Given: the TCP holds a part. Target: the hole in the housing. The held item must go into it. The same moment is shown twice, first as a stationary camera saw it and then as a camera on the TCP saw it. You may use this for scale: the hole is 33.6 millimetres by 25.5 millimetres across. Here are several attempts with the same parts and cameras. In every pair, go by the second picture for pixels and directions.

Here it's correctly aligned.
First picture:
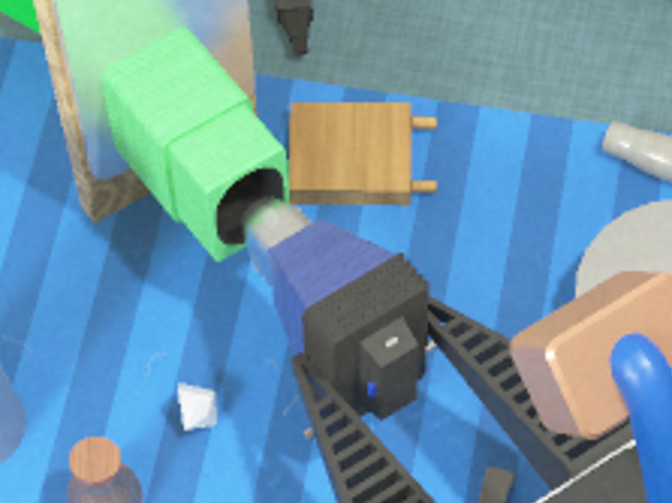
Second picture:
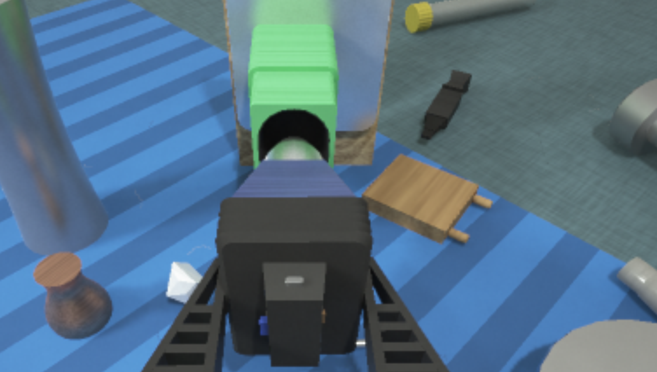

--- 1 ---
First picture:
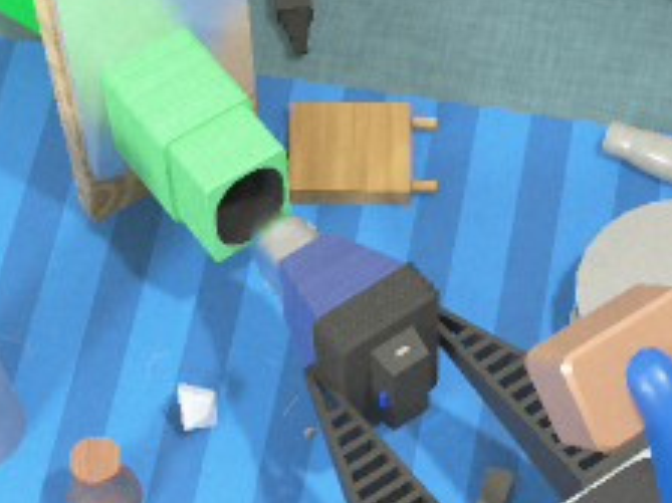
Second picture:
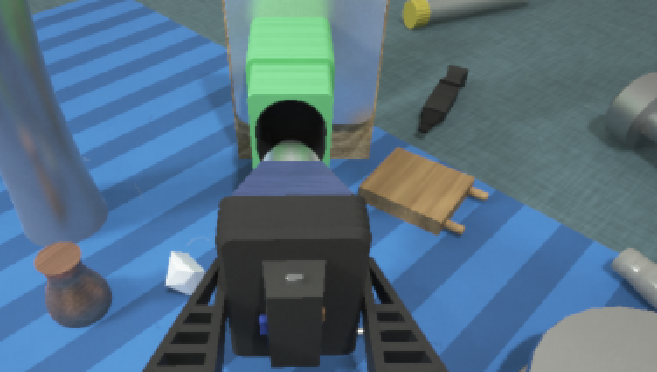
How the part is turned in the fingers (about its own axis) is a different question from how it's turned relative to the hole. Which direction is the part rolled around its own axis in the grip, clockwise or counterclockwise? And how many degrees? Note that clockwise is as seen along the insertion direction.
0 deg
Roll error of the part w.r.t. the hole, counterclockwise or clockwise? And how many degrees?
0 deg
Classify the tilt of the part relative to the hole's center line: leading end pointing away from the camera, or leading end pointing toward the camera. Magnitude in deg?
away, 1 deg
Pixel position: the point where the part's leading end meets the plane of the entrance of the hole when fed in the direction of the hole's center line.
[290, 144]

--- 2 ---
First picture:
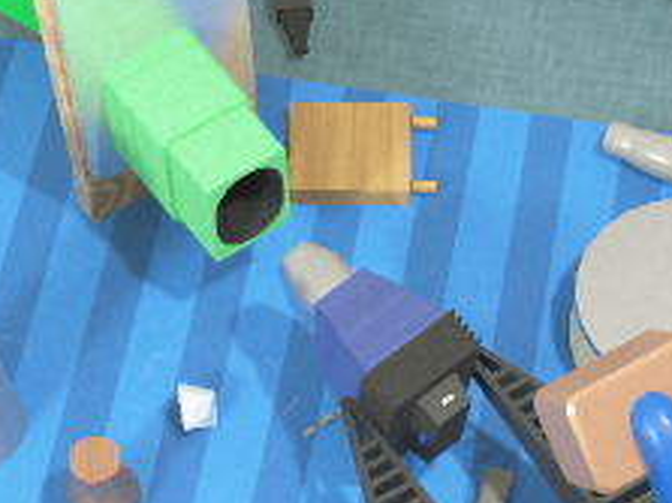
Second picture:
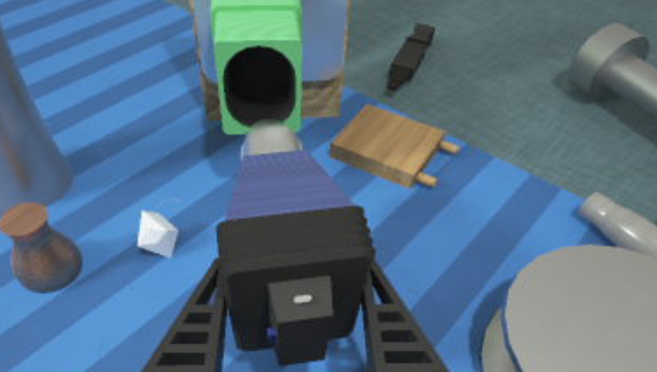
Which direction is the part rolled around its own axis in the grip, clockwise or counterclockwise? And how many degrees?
clockwise, 1 deg
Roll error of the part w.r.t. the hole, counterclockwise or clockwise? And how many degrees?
counterclockwise, 1 deg
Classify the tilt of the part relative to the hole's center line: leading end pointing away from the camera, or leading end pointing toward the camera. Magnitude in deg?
toward, 9 deg
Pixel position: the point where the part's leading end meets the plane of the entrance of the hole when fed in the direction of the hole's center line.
[265, 102]

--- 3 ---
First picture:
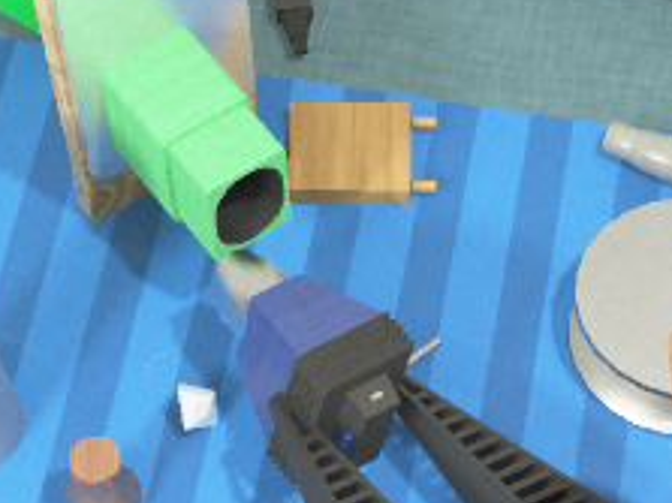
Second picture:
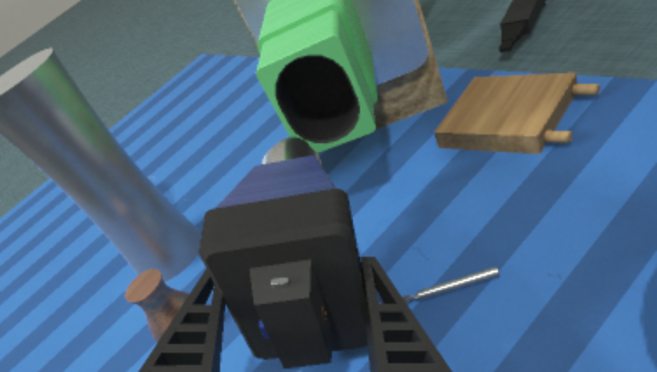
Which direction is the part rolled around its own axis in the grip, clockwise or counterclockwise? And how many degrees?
counterclockwise, 12 deg
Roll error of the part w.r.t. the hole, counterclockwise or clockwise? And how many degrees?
clockwise, 14 deg
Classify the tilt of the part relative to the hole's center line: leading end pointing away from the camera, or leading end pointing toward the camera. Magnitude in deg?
toward, 2 deg
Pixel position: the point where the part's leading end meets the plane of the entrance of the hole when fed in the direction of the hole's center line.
[295, 145]
